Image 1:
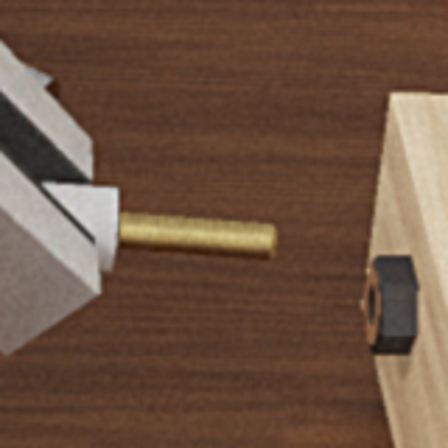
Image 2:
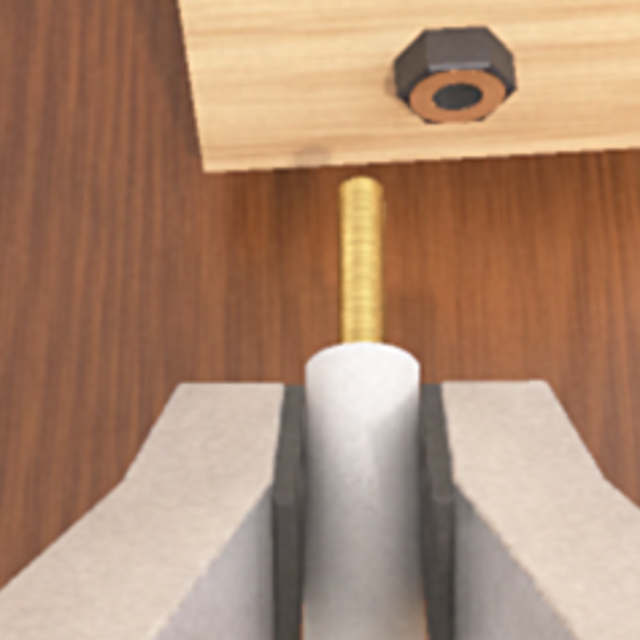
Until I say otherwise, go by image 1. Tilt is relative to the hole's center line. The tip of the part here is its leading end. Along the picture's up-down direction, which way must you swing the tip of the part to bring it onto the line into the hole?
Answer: Upward

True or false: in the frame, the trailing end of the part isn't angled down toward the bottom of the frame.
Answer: True

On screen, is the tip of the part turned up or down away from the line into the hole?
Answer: down

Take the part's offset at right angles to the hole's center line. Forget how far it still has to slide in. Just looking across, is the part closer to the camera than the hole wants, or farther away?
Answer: farther away

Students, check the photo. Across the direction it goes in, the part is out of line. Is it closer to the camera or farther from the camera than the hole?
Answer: Farther

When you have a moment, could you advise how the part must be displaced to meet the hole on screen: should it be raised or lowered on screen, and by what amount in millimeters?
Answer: Lowered, 7 mm

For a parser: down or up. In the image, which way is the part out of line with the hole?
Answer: up

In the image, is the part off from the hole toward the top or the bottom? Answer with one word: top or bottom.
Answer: top
